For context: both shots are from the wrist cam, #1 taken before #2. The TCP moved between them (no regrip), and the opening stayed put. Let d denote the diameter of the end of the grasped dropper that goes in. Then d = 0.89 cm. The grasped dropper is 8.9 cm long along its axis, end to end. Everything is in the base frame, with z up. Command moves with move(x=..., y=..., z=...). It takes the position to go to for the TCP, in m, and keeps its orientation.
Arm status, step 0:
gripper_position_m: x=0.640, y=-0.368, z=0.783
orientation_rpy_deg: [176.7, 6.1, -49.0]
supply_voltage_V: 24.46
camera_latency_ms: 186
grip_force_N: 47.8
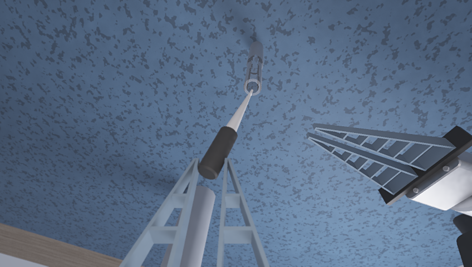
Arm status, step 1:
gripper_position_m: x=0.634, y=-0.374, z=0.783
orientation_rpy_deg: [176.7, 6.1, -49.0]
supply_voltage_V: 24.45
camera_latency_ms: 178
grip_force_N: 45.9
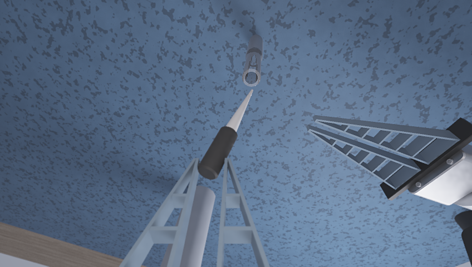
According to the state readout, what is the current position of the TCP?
x=0.634, y=-0.374, z=0.783
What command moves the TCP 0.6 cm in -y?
move(x=0.634, y=-0.380, z=0.783)
